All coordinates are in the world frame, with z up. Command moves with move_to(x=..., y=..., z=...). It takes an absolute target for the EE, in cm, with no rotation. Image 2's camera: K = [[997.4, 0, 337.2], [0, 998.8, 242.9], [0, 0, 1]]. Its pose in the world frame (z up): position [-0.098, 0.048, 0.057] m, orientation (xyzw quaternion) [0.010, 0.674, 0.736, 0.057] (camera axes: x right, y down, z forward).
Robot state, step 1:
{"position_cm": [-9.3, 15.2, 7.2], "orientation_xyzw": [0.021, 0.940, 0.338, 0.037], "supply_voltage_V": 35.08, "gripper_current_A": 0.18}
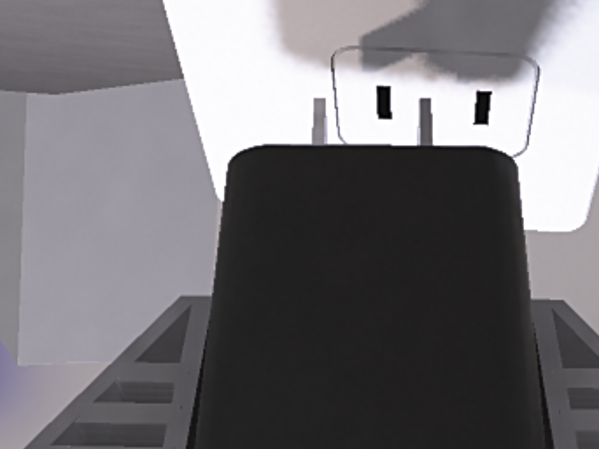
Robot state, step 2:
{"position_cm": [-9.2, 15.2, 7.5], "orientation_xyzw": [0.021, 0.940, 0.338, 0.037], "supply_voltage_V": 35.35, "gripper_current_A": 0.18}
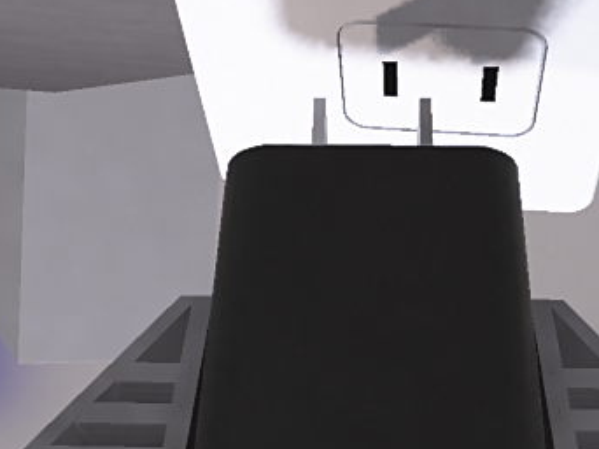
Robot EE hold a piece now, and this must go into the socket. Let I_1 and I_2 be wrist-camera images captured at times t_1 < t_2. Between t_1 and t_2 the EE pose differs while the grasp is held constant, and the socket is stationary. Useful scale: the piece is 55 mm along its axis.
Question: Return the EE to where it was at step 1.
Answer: move_to(x=-9.3, y=15.2, z=7.2)
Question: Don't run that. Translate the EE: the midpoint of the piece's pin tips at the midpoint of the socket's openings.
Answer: move_to(x=-10.0, y=15.8, z=7.0)
